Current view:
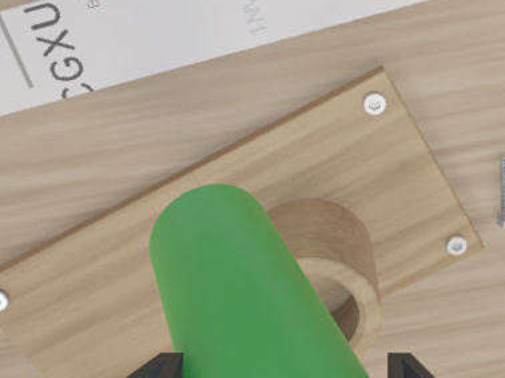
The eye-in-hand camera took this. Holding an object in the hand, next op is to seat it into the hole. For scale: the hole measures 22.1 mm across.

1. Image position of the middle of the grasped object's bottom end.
(210, 239)
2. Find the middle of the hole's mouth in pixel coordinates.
(307, 322)
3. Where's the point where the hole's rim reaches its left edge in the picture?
(255, 319)
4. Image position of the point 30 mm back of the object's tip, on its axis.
(252, 335)
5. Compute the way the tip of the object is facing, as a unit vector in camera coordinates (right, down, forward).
[-0.40, -0.24, 0.89]
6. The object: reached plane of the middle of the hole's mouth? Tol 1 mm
no
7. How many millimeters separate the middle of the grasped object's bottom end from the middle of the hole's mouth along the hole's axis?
8.6 mm
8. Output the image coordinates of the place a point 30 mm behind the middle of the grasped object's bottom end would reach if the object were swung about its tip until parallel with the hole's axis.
(182, 359)
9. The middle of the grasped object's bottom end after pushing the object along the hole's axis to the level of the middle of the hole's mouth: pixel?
(216, 213)
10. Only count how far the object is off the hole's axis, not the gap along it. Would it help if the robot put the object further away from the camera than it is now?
Yes
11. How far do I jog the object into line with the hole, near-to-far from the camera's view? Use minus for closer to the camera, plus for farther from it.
+24.7 mm
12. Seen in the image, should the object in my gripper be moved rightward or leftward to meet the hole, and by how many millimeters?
Rightward, 20.5 mm
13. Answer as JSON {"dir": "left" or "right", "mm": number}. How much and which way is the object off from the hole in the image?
{"dir": "left", "mm": 20.5}
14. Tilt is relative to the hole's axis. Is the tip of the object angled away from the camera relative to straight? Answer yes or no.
yes
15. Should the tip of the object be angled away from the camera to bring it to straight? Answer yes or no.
no
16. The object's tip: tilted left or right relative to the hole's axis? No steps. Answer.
left
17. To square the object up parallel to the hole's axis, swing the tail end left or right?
left
